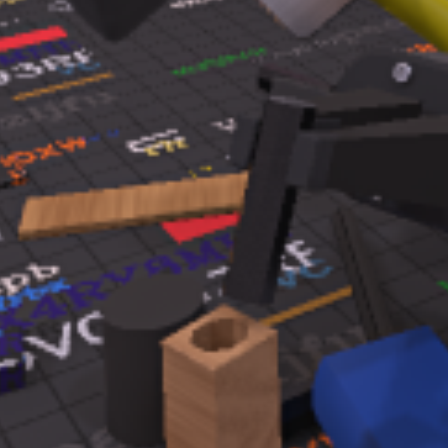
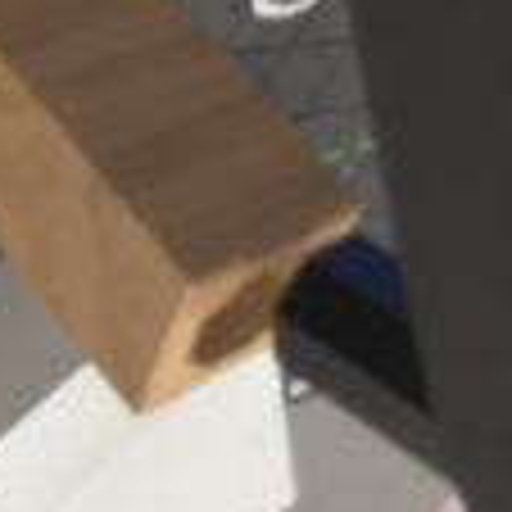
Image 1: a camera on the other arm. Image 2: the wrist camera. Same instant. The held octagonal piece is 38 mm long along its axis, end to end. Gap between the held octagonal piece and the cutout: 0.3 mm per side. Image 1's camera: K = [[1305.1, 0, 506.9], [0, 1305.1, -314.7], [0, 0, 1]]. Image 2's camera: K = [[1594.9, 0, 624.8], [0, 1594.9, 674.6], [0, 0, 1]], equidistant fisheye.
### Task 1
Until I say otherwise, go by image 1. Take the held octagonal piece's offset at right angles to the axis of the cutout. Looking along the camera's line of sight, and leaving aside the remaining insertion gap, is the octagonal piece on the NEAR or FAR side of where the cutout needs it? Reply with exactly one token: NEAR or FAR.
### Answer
FAR

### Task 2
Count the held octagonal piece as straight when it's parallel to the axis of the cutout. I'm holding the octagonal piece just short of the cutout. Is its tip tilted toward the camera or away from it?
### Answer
Toward the camera.

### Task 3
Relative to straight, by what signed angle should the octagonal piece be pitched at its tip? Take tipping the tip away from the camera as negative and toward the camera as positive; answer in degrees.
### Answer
-15°

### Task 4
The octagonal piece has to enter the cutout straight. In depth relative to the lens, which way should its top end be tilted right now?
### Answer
Toward the lens

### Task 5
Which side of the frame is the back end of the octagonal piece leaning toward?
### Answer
Right

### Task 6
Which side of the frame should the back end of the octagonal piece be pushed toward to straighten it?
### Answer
Left

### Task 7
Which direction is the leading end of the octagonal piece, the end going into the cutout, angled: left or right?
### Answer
left

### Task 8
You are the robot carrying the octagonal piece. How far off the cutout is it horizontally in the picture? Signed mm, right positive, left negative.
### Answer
+5.7 mm

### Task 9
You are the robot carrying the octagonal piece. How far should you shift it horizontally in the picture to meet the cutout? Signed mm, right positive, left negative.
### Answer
-5.7 mm
